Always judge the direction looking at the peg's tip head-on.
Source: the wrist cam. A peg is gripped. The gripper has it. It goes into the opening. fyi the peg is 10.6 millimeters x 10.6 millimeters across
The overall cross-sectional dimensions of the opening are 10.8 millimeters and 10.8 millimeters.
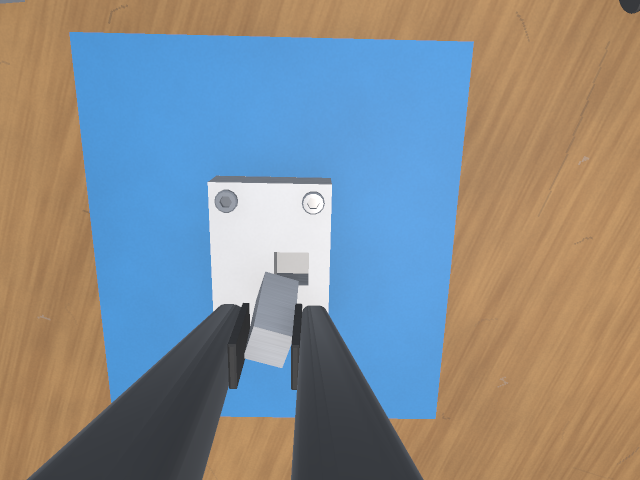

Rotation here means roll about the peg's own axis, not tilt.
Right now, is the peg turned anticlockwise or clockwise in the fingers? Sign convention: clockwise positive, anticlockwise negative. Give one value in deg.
-17
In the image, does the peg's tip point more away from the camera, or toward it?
away
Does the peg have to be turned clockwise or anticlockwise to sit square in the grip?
clockwise
